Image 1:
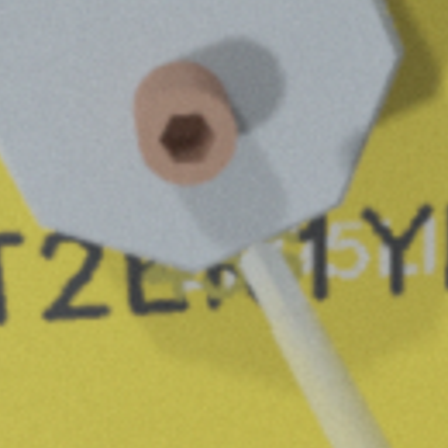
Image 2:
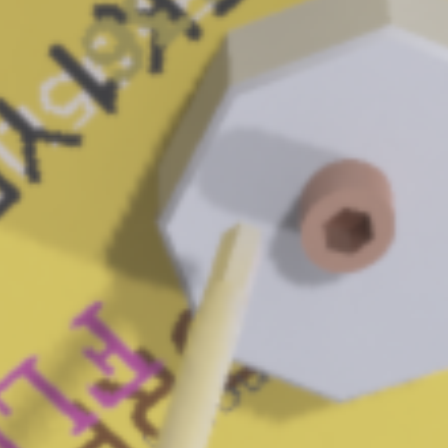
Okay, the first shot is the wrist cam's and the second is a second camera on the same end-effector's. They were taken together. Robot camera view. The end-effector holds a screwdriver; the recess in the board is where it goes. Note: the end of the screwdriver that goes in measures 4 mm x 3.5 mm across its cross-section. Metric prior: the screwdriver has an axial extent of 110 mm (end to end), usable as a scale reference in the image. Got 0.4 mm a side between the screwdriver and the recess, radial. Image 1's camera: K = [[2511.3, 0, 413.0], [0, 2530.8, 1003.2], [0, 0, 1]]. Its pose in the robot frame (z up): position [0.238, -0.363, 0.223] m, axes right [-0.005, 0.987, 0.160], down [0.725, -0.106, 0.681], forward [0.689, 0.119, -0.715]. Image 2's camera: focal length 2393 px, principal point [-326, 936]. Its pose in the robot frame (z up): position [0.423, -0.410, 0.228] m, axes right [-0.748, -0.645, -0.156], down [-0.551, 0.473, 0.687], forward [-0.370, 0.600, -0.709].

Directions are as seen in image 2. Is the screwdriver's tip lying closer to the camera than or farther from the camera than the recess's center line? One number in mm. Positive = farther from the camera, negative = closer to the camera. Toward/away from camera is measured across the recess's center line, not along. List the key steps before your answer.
Image 2: tip at [243, 240], recess at [348, 231]
Image 1: tip at [260, 260], recess at [187, 138]
Let g be the gap along the axis, d the offset away from image 2's camera, and s the offset to the right in image 2
s ≈ -9.1 mm
In image 2 it looks -0.8 mm out along the axis: 0.47 g + 0.88 d + 0.04 s = -0.8
In image 1 it looks 10.8 mm out along the axis: 0.42 g - 0.64 d - 0.64 s = 10.8
Solving: g = 6.1 mm, d = -3.8 mm
=> -3.8

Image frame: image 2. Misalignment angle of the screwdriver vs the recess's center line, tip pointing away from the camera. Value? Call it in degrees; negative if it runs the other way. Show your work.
Tip at [243, 240]
20 mm back along its center line: [204, 366]
If it were straight, that would be at [246, 355]
The difference has a component of 8.7 px farther from the camera
At about 10.53 px/mm, that's 8.7 / 10.53 = 0.8 mm
Its tail end leans asin(0.8 / 20) = 2° that way, so its tip points closer to the camera
=> -2

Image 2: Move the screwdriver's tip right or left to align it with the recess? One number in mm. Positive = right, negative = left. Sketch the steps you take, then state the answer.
Tip at [243, 240], recess at [348, 231]
Gap along the axis ≈ 6.1 mm
Pushed straight in, it lands at [242, 208]
Its miss has a component of 104.1 px left
Scale that way ≈ 11.39 px/mm
Offset = 104.1 / 11.39 = 9.1 mm
=> 9.1
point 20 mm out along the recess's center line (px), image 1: [211, 250]
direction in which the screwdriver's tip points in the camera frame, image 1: [-0.32, -0.70, 0.63]
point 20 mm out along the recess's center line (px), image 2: [358, 343]
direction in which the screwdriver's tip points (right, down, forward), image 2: [0.31, -0.72, 0.62]
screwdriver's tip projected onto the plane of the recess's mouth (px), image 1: [252, 227]

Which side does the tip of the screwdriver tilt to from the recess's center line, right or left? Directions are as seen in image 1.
left
